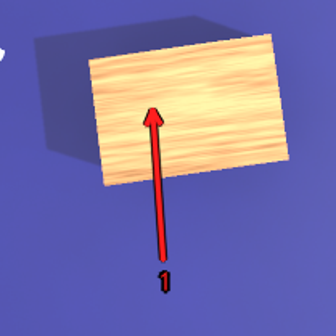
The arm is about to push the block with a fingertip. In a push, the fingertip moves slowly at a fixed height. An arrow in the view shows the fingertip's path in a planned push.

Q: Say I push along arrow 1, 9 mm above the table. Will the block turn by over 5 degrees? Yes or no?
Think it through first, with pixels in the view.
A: The push goes from (163, 259) to (152, 110).
In the view, it goes mostly up.
The center of mass is at (194, 108).
The push's line passes left of the center of mass.
Pushing up, left of the center of mass, turns it clockwise.
Answer: Yes
